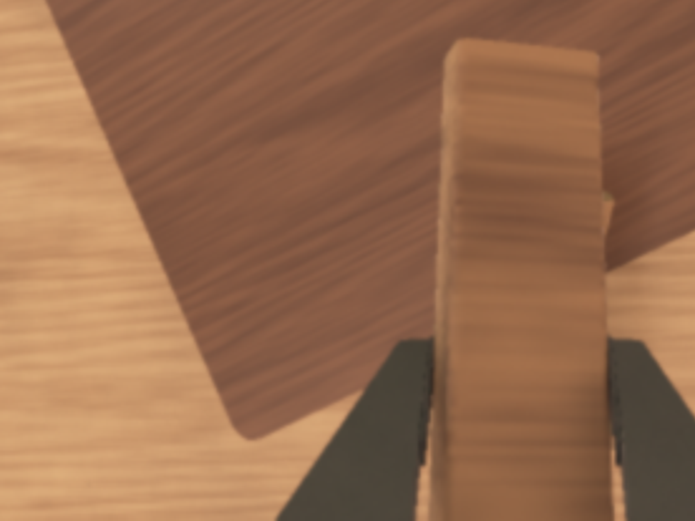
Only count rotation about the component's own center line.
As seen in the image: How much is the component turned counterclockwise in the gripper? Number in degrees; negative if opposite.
-16
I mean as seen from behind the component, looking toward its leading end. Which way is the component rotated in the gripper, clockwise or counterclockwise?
Clockwise
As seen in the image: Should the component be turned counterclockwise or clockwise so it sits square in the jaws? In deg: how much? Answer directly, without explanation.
Counterclockwise, 16°
